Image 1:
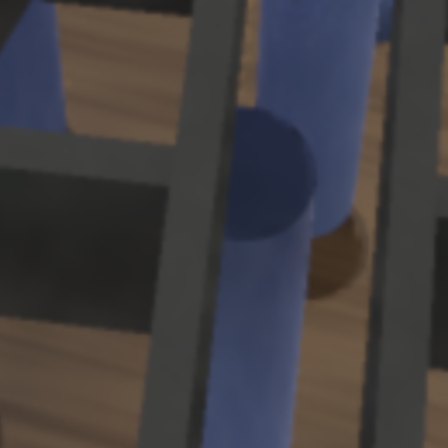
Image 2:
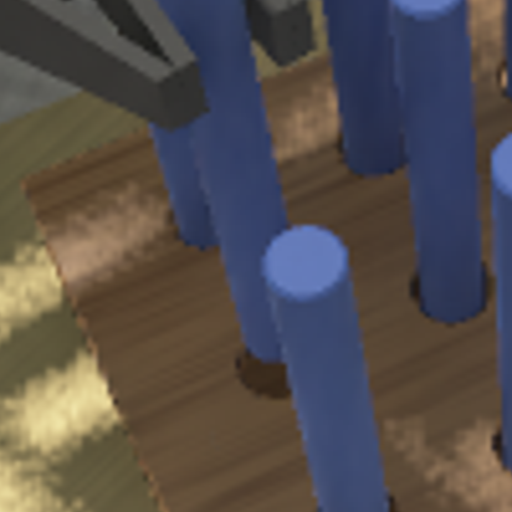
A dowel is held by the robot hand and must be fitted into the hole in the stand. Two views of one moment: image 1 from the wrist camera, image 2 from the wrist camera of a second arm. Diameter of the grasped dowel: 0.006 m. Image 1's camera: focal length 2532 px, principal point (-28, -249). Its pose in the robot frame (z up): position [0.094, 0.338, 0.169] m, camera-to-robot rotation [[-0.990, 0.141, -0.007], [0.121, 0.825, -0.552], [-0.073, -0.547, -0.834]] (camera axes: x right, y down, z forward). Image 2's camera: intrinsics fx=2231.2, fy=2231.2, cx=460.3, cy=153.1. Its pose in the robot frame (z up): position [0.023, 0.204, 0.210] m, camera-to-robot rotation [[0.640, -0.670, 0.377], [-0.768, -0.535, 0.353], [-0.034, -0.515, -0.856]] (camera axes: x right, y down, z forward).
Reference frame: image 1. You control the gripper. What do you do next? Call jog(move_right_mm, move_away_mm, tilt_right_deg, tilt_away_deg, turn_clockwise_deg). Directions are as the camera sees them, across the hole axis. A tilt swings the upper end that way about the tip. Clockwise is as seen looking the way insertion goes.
jog(0.2, -0.5, 0, 0, 0)
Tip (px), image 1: (302, 191)
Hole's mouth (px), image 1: (302, 241)
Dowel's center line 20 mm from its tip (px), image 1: (316, 36)
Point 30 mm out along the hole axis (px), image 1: (323, 14)
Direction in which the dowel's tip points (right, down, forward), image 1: [0.07, 0.55, 0.83]
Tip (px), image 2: (276, 333)
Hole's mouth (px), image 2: (279, 362)
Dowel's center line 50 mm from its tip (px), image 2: (204, 23)
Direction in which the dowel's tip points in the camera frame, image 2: [0.03, 0.51, 0.86]
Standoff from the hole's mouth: 6 mm
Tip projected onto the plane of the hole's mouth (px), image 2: (284, 364)
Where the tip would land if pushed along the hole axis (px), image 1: (299, 234)
